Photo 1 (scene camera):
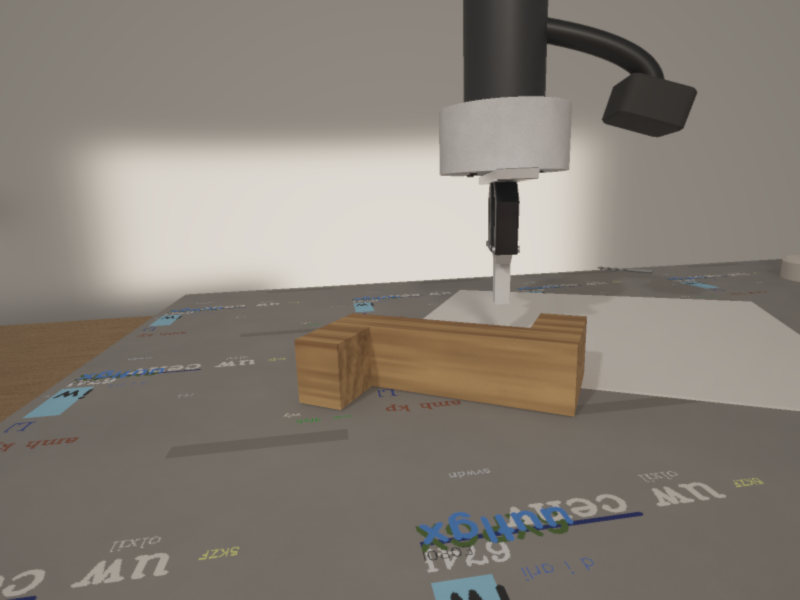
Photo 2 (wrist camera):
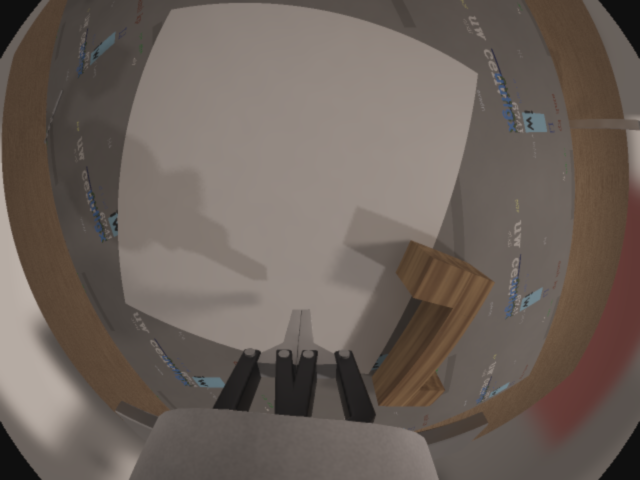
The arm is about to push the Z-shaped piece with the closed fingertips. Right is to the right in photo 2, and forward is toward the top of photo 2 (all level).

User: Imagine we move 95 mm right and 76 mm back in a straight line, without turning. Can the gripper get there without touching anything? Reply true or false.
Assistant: false
